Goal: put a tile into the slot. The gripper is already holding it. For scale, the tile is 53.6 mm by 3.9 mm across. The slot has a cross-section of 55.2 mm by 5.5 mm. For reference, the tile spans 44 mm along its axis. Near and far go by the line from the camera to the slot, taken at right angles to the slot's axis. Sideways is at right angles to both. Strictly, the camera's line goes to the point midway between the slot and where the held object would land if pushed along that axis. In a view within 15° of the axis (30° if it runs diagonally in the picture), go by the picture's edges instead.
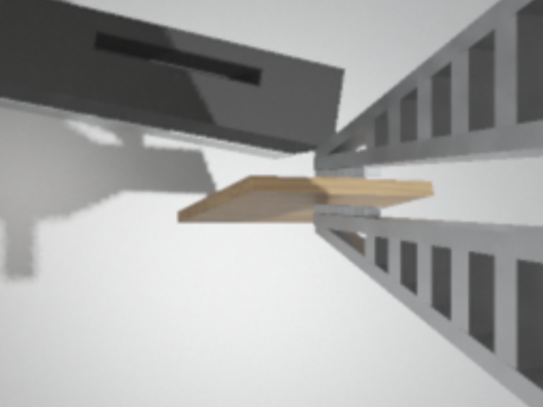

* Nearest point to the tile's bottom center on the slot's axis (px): (189, 50)
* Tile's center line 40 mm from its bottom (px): (340, 188)
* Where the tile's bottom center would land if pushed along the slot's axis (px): (244, 216)

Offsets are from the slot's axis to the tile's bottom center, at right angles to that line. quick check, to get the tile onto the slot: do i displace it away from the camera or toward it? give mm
toward the camera, 2.7 mm

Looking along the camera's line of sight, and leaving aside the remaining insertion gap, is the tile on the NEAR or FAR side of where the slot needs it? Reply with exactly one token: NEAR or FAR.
FAR
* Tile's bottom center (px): (256, 217)

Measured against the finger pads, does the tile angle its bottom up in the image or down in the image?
Down
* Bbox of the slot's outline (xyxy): [94, 31, 261, 85]

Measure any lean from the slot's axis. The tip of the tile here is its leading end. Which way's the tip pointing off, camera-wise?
Toward the camera.

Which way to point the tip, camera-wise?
Away from the camera.
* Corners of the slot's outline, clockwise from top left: (97, 31), (261, 69), (259, 85), (94, 48)

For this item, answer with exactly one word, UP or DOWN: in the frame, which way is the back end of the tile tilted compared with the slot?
UP

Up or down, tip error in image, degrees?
Down 8°
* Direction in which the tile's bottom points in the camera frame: [-0.38, 0.22, 0.90]

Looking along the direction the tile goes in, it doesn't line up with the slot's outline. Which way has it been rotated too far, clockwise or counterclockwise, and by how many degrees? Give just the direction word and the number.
counterclockwise 9
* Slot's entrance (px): (181, 59)
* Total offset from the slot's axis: 55.1 mm
